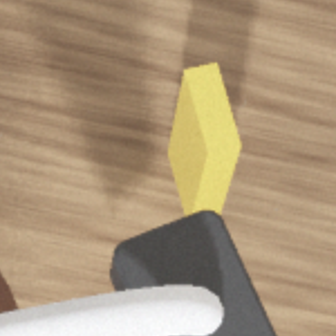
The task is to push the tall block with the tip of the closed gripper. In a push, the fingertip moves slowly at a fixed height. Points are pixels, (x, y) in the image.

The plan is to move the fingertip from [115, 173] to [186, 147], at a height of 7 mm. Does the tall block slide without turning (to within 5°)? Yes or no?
No
